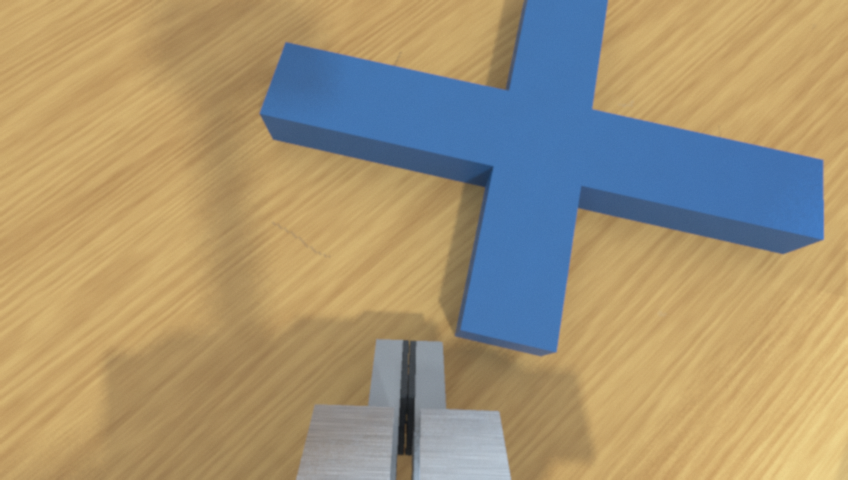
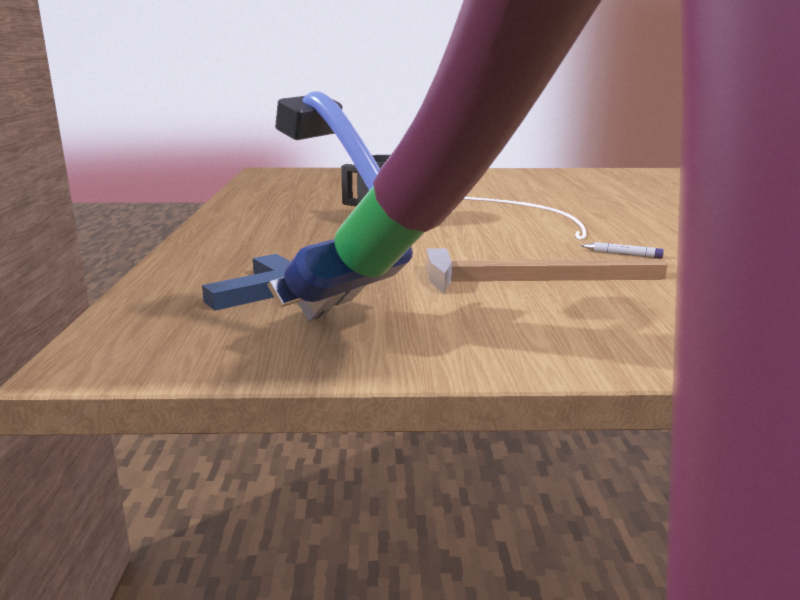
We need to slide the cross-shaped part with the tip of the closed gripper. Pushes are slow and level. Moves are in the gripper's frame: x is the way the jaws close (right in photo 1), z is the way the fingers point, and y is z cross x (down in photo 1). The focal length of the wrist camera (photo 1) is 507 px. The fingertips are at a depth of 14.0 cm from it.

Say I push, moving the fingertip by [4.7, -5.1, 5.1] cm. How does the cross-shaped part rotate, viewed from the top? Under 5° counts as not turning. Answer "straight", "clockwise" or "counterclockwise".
counterclockwise

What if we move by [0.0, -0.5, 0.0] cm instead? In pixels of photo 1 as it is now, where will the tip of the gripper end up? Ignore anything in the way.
[408, 355]

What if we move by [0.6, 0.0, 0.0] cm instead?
[428, 369]

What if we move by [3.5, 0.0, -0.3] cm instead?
[535, 380]
